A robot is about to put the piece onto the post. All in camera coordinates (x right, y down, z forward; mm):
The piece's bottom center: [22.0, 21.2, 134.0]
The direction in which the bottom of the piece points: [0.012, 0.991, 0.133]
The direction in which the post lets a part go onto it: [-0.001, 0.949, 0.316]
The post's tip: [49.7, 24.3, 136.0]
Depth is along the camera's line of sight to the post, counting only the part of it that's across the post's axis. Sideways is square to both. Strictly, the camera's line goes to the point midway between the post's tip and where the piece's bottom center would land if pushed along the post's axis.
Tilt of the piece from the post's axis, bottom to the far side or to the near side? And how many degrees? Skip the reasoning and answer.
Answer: near side, 10°

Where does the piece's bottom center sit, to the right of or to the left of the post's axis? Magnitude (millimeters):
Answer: left, 26.3 mm

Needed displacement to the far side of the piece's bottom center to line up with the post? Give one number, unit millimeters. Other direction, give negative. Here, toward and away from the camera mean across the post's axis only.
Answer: 8.8

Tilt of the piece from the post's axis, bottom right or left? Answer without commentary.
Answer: right
